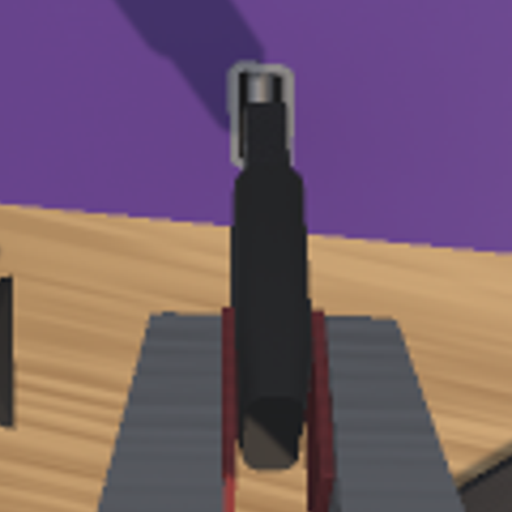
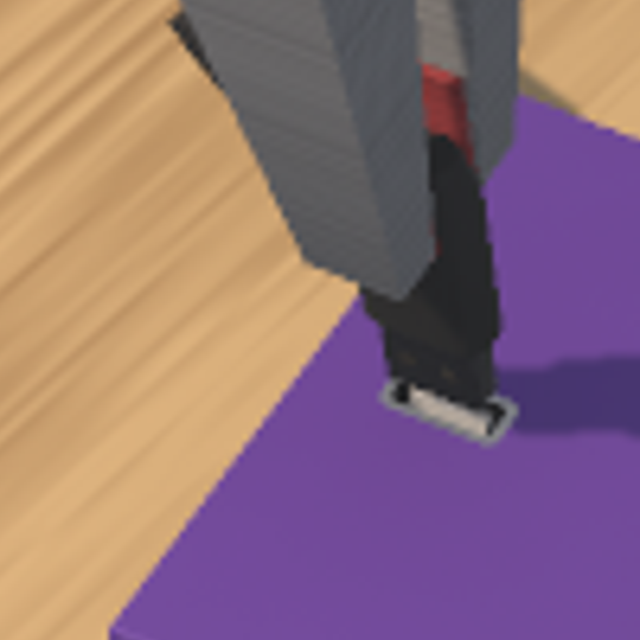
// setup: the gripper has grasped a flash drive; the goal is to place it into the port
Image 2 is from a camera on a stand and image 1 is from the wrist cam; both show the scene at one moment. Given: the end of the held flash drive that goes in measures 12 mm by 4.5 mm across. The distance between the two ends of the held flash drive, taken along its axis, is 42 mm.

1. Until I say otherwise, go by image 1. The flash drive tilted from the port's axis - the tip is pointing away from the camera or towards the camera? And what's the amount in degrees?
towards, 3°

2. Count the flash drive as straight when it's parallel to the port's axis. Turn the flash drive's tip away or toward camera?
away

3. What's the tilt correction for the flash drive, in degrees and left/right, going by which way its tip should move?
10° right

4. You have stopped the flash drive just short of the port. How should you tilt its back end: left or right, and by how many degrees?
Left, 10°

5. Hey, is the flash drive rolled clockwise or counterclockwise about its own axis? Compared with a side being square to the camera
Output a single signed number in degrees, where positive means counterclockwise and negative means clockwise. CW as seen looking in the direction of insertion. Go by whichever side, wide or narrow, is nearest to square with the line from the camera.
-5
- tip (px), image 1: (263, 142)
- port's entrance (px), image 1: (261, 118)
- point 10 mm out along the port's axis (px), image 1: (248, 171)
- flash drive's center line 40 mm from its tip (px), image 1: (272, 418)
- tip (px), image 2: (443, 383)
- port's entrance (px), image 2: (448, 403)
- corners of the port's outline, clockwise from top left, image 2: (408, 369), (509, 409), (488, 438), (387, 398)
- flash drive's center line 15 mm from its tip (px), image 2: (430, 300)
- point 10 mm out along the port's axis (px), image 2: (453, 341)
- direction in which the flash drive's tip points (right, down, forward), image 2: [0.13, 0.58, 0.81]
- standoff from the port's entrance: 3.9 mm
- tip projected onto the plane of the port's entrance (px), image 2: (441, 407)
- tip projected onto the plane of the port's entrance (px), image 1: (268, 122)
